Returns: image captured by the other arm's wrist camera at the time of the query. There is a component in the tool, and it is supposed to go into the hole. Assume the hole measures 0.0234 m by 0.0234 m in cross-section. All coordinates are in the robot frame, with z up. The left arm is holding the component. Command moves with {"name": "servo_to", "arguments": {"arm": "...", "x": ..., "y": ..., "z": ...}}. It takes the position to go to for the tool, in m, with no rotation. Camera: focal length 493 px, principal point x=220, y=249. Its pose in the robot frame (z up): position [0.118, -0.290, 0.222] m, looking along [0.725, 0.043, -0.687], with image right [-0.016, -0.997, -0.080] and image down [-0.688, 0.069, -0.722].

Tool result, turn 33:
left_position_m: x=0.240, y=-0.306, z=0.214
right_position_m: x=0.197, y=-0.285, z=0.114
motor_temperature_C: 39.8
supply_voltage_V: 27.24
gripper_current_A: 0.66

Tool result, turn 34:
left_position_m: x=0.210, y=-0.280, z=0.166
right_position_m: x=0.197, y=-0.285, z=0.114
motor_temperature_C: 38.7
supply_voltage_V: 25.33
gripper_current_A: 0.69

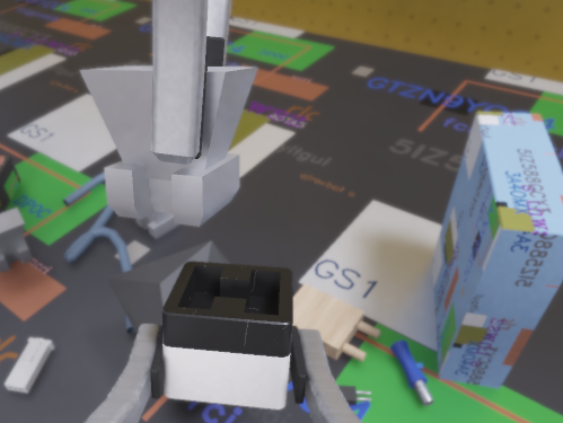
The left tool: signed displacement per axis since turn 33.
x=-0.030, y=0.026, z=-0.048

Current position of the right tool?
x=0.197, y=-0.285, z=0.114
